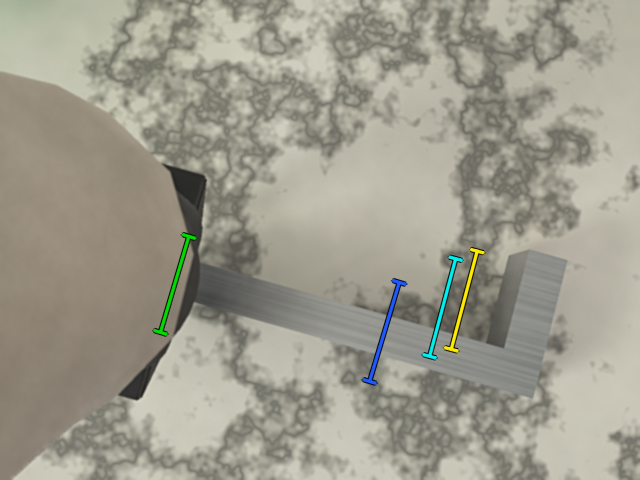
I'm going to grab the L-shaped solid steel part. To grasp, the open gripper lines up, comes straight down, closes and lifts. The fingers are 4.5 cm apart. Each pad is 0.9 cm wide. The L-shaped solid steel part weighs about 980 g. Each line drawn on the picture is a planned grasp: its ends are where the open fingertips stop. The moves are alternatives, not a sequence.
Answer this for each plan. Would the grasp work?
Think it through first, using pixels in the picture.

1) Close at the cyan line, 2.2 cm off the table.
Open fingertips: (429, 356) and (455, 258)
Way in: a finger hits the L-shaped solid steel part at (423, 358).
Answer: No

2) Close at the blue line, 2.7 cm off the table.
Open fingertips: (369, 381) and (399, 282)
Way in: clear.
The fingers overlap it by 0.8 cm from their tips.
Width at the pads: 1.7 cm
Once gripped, the pads press on it head-on.
Weight: about 980 g
Center of mass: (384, 320), 0.6 cm horizontally from the middle of where it's gripped
The pads can hold that.
Answer: Yes
